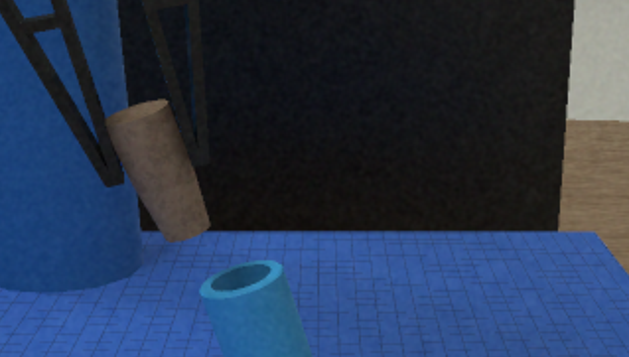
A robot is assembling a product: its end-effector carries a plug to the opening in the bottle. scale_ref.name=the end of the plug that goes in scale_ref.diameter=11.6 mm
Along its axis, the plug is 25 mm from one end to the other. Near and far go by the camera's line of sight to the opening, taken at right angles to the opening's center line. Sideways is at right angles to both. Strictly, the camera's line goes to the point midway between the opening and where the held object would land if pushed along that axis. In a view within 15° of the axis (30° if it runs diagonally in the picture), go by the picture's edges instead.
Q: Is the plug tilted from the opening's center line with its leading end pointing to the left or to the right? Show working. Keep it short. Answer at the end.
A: Leading end at [188, 231]
20 mm back along its center line: [145, 135]
If it were straight, that would be at [151, 133]
The difference has a component of 6.6 px to the left
At about 5.63 px/mm, that's 6.6 / 5.63 = 1.2 mm
Its tail end leans asin(1.2 / 20) = 3° that way, so its leading end points to the right
So: right
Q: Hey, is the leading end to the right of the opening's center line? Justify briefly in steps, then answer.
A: Leading end at [188, 231], opening at [241, 277]
Gap along the axis ≈ 12.7 mm
Pushed straight in, it lands at [209, 289]
Its miss has a component of 33.8 px to the left
Scale that way ≈ 5.14 px/mm
Offset = 33.8 / 5.14 = 6.6 mm
So: no
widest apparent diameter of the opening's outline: 62 px
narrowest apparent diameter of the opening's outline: 21 px
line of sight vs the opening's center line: 70 degrees
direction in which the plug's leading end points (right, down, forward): [0.23, 0.85, 0.48]
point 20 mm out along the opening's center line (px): [208, 185]
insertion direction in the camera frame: [0.18, 0.88, 0.45]
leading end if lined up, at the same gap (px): [220, 219]
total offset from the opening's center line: 6.7 mm
